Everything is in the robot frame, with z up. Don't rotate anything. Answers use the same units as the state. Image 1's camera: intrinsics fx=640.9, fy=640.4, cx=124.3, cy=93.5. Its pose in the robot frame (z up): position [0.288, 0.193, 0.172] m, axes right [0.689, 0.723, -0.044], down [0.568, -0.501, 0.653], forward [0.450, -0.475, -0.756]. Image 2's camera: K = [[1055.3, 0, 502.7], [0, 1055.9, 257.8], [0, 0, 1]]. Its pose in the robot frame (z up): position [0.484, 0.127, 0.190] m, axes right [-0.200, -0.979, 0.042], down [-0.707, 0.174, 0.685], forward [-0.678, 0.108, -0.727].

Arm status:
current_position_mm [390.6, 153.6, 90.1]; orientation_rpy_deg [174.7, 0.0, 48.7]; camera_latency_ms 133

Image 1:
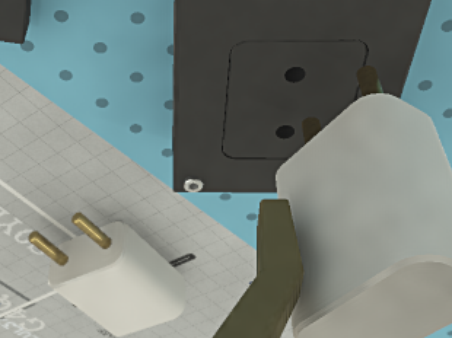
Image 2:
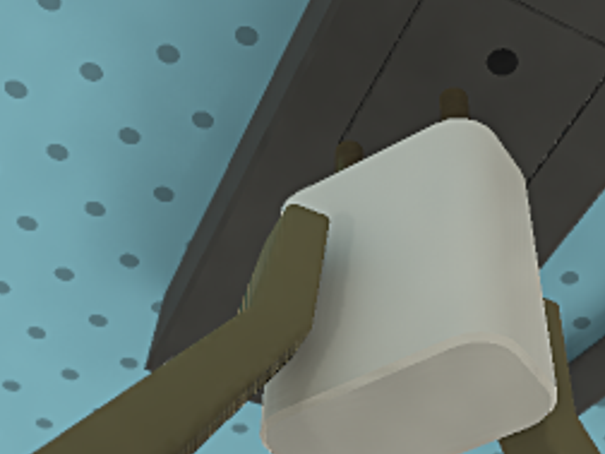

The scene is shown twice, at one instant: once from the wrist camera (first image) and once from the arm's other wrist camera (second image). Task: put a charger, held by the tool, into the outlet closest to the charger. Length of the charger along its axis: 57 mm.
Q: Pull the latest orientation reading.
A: [174.7, 0.0, 48.7]
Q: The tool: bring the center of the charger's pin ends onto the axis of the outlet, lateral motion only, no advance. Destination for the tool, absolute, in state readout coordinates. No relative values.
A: [388.3, 142.6, 90.1]
